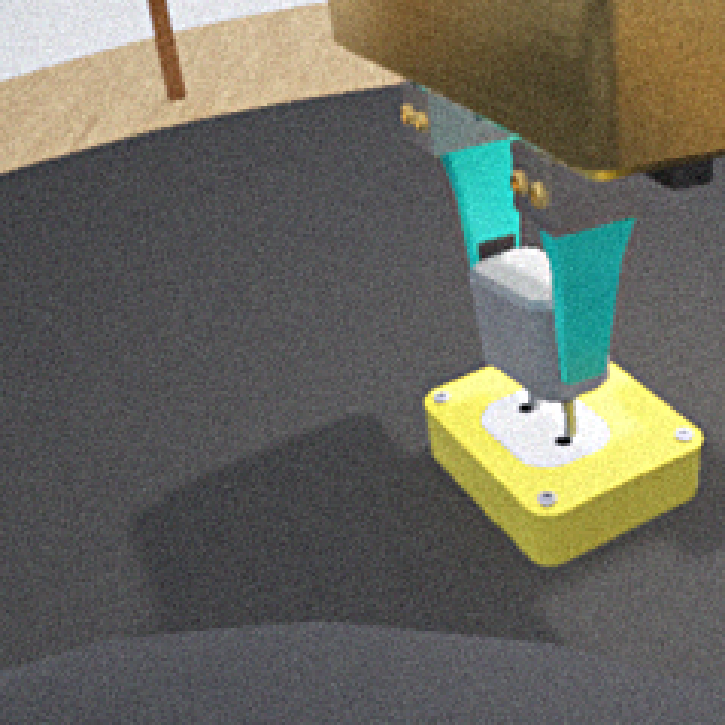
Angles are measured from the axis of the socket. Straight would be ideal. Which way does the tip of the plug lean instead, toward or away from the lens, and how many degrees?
Toward the lens, 5°
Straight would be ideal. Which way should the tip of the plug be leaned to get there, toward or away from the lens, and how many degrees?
Away from the lens, 5°
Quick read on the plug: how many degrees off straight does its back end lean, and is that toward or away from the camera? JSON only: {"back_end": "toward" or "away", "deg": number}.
{"back_end": "away", "deg": 5}
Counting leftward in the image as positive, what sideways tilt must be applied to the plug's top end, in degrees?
-5°
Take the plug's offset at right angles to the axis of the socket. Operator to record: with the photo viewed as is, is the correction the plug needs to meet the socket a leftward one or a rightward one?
Leftward
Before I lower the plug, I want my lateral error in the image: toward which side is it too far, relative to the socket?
The right.
